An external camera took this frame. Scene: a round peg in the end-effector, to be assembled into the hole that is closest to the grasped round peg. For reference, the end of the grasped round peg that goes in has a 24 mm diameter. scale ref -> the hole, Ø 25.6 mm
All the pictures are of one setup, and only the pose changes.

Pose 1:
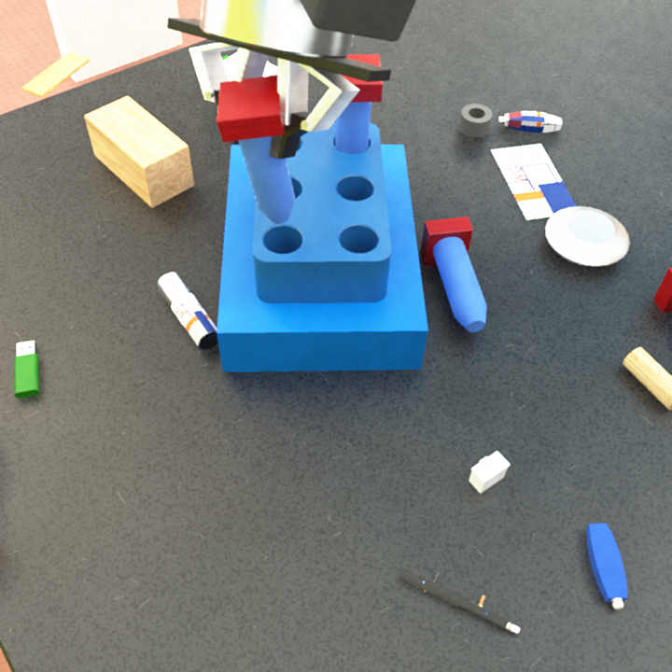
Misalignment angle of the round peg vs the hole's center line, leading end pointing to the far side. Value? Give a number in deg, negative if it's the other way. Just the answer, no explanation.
2

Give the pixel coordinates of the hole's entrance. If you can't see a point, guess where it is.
(283, 238)

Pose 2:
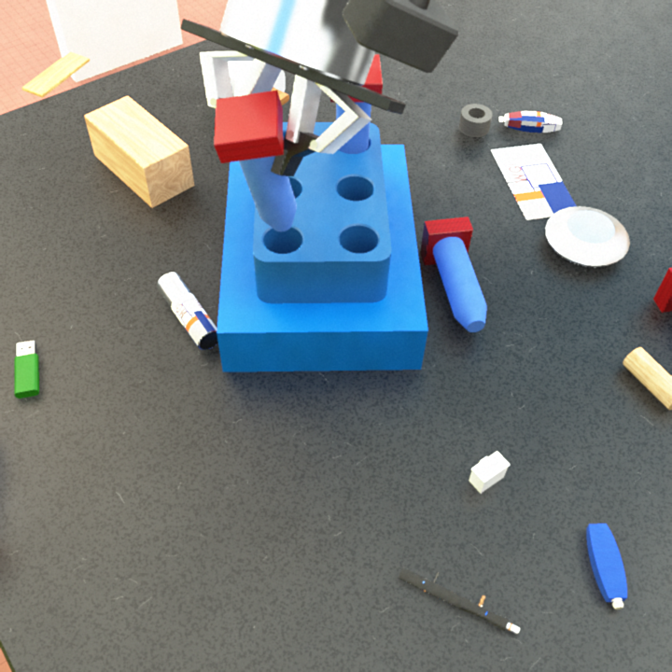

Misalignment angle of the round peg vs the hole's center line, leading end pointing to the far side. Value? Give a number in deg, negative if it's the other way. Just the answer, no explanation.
8

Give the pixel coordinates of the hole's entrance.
(283, 238)

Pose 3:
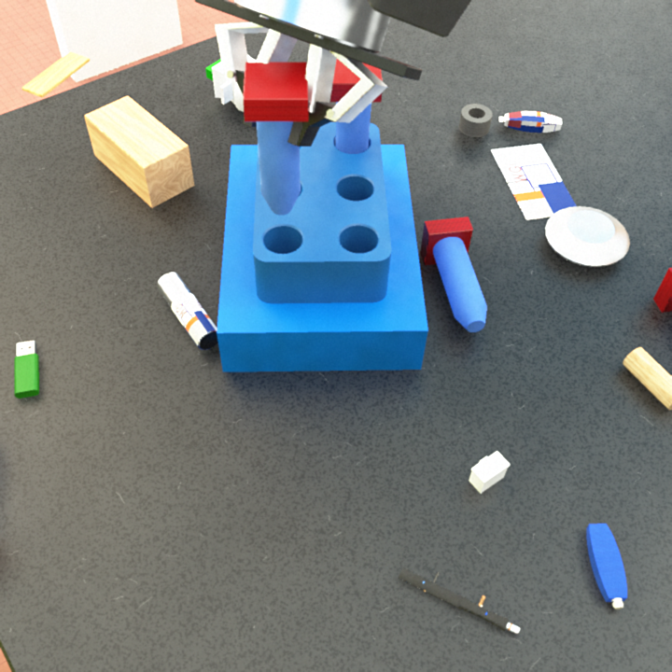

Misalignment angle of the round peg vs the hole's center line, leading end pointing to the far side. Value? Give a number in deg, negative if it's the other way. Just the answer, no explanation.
0

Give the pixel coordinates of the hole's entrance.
(283, 238)

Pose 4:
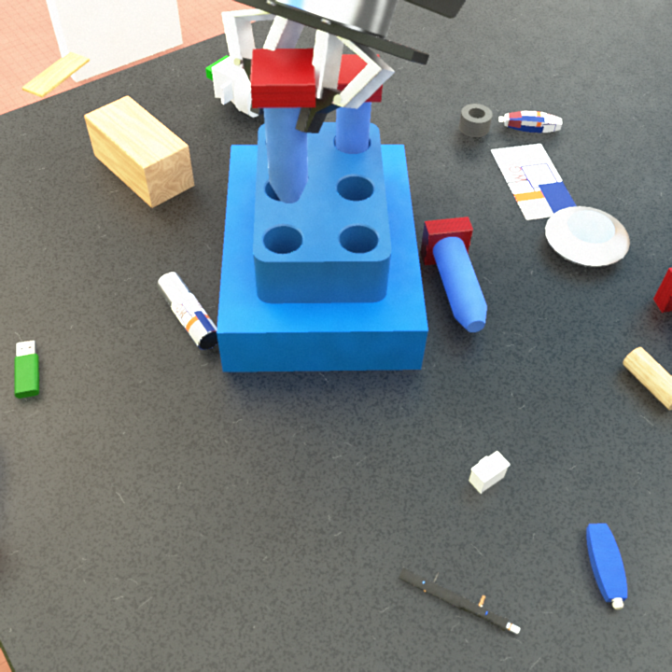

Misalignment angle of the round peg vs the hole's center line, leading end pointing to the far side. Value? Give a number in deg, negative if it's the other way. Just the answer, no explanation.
0

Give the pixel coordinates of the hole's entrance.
(283, 238)

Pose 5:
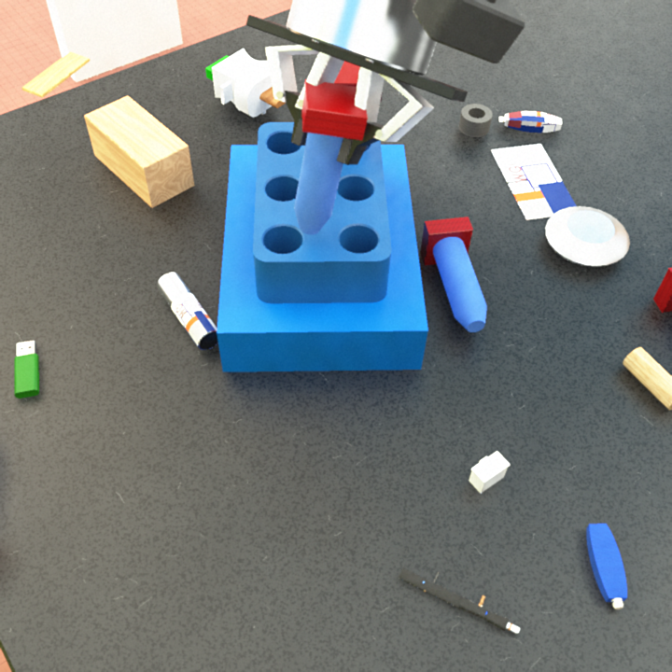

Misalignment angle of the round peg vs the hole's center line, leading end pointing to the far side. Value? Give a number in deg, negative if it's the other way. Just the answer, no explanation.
-7

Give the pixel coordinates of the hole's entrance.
(283, 238)

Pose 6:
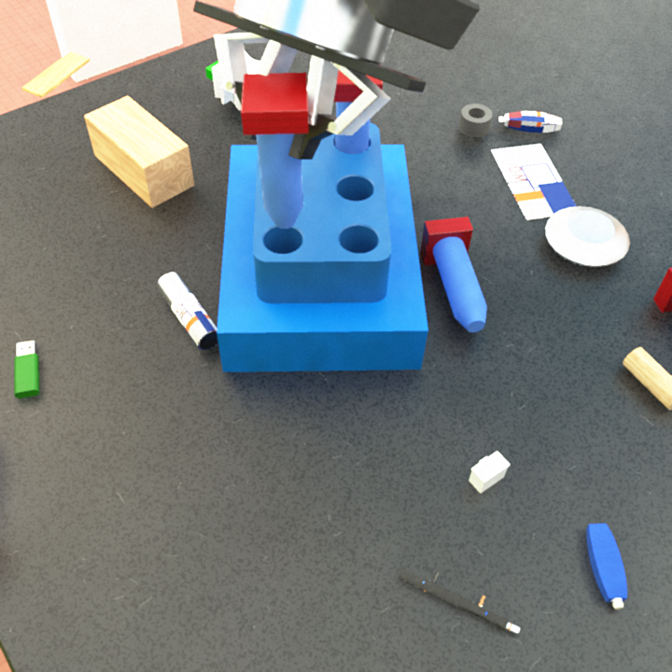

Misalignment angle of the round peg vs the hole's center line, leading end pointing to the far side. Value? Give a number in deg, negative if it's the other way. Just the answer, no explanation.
-1

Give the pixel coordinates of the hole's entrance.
(283, 238)

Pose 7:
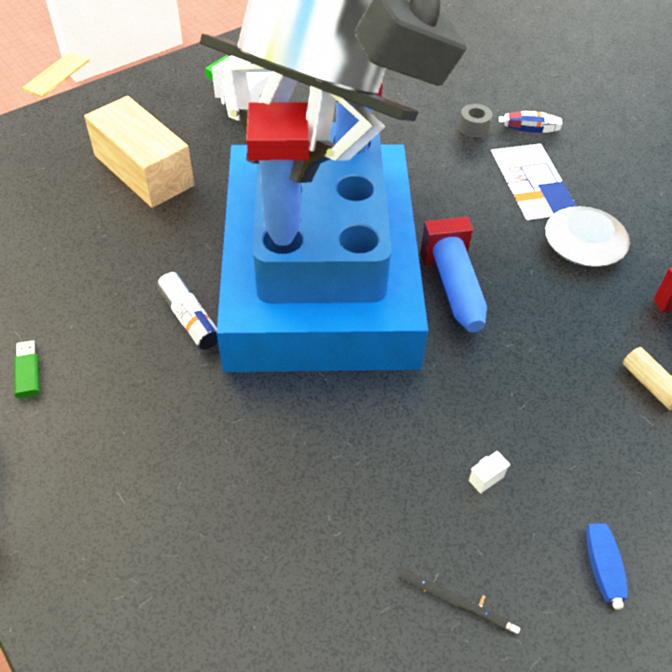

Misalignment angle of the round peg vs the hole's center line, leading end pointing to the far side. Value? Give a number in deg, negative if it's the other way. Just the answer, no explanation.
0

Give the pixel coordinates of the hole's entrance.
(283, 238)

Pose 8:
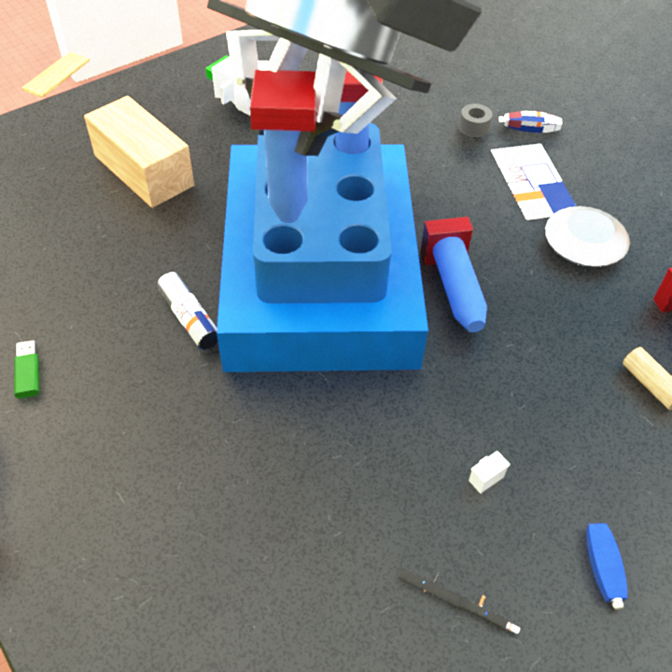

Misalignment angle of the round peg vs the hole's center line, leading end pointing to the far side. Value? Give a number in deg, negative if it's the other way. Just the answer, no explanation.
0

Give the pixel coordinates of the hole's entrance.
(283, 238)
